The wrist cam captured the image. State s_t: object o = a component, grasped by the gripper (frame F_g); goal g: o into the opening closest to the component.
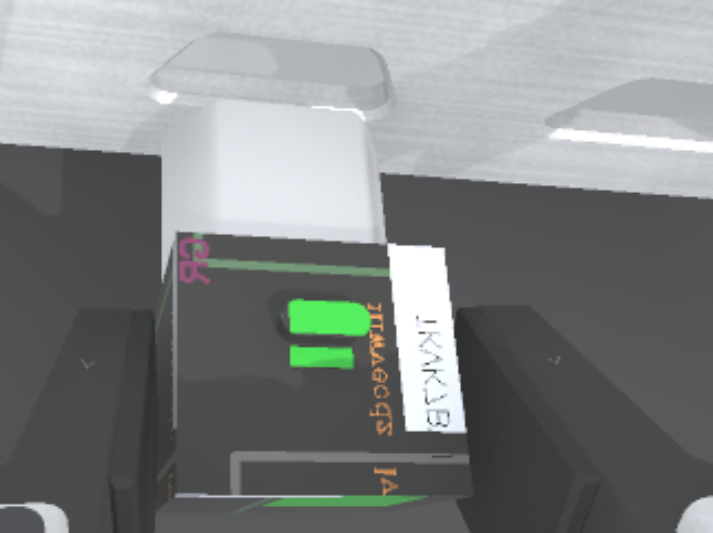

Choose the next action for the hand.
It's lined up and straight, so slide it straight in.
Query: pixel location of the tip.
(279, 125)
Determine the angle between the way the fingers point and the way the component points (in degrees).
42.4°
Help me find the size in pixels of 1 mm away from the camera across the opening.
5.1
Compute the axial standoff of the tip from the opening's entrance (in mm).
7 mm
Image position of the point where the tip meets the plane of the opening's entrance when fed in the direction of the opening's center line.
(277, 80)
